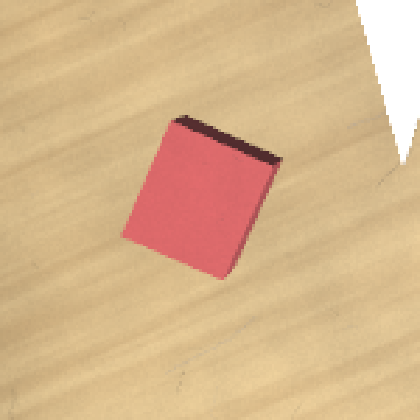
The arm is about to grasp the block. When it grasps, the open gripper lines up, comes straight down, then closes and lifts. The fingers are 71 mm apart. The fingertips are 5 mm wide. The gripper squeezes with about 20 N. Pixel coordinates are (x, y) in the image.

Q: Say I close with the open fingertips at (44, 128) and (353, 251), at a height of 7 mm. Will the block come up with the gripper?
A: Yes
